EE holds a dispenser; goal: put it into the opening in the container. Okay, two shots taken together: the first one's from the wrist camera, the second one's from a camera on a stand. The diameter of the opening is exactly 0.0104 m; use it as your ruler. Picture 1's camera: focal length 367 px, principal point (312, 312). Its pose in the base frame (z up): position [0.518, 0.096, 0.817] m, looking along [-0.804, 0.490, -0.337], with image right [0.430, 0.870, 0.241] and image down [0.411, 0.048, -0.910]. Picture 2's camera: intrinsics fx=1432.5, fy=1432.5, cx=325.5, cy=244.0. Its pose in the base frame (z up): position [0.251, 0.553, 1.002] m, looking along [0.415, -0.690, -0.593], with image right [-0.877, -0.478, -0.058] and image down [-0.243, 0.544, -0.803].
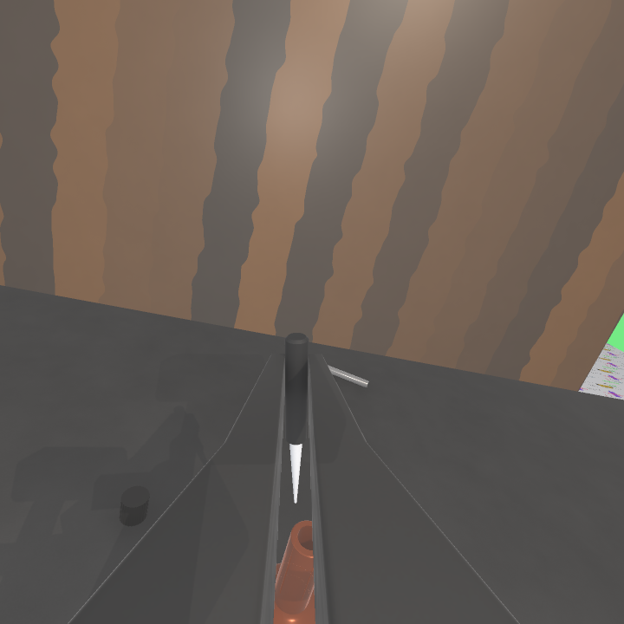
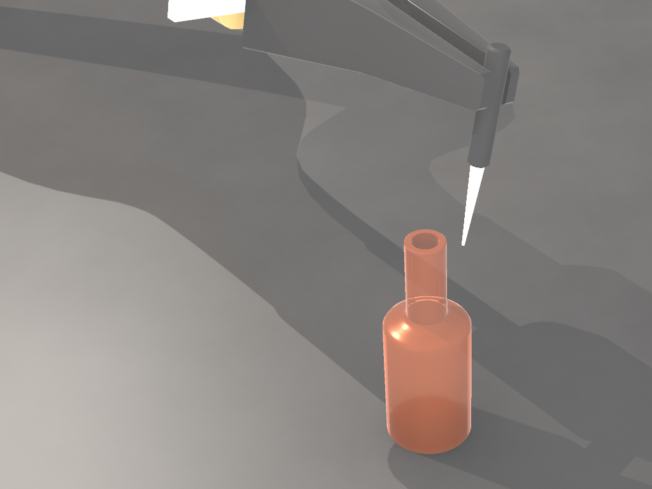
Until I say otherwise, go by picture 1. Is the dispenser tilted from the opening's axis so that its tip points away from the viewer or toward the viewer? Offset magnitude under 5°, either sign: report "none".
none
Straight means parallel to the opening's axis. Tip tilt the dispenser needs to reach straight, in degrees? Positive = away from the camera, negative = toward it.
-4°
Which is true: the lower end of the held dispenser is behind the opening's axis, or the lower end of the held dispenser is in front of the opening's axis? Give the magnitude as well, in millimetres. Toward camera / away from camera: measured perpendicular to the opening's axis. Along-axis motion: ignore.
behind, 11.0 mm
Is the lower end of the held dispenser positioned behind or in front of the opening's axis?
behind
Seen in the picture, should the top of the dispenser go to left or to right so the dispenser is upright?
right
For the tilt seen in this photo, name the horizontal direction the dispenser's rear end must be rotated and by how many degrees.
Right, 12°
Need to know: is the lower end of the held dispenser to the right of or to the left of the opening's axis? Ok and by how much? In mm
left, 10.2 mm
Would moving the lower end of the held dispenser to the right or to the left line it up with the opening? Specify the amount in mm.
right, 10.2 mm
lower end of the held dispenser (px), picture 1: (295, 502)
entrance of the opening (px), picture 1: (310, 537)
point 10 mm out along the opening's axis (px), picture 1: (316, 519)
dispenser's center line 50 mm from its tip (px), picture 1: (296, 402)
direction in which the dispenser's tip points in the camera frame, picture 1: [-0.02, 0.93, 0.36]
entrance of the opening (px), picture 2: (425, 241)
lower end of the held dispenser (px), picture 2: (463, 245)
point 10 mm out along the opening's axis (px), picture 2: (424, 218)
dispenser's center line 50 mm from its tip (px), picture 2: (486, 119)
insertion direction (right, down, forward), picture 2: [0.06, 0.80, 0.59]
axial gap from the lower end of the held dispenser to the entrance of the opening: 2.3 mm
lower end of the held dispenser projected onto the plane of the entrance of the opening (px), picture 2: (463, 250)
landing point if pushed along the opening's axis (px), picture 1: (294, 506)
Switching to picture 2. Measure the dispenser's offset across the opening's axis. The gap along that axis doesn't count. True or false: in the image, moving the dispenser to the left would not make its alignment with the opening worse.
True
